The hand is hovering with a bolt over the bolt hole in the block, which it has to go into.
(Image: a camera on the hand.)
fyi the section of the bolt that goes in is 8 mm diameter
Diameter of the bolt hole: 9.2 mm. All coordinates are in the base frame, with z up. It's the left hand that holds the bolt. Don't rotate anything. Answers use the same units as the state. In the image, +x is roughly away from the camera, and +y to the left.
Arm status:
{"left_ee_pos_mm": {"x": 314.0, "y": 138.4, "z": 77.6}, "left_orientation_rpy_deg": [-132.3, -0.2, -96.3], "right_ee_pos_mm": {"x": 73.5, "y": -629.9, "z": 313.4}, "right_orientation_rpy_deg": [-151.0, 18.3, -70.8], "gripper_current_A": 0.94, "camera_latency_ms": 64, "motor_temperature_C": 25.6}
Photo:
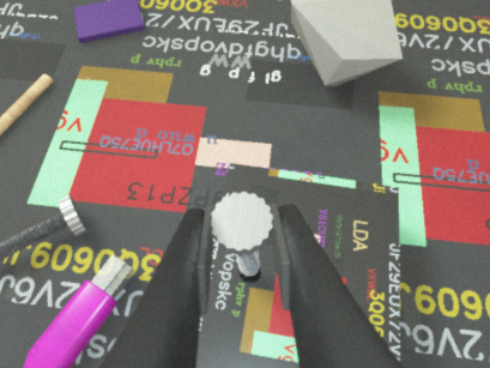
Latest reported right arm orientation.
[-151.0, 18.3, -70.8]
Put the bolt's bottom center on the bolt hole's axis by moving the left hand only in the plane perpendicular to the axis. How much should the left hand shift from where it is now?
{"x": 0.4, "y": -0.4, "z": 0.0}
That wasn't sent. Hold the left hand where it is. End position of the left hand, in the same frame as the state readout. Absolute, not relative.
{"x": 314.0, "y": 138.4, "z": 77.6}
